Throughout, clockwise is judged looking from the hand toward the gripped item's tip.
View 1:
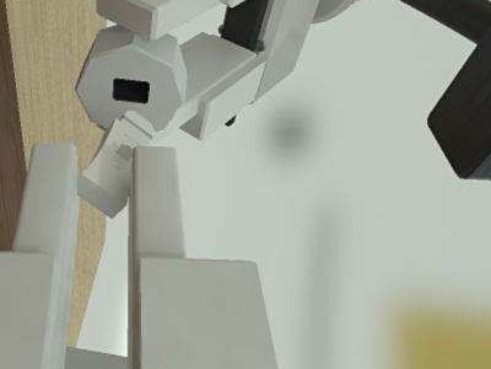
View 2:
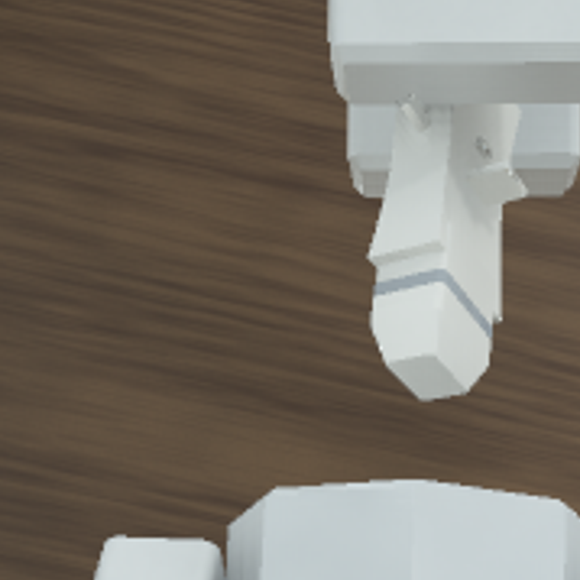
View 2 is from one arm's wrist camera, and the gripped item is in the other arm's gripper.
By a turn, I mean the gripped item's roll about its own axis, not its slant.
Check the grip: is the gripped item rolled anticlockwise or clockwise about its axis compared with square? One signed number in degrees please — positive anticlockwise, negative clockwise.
-30
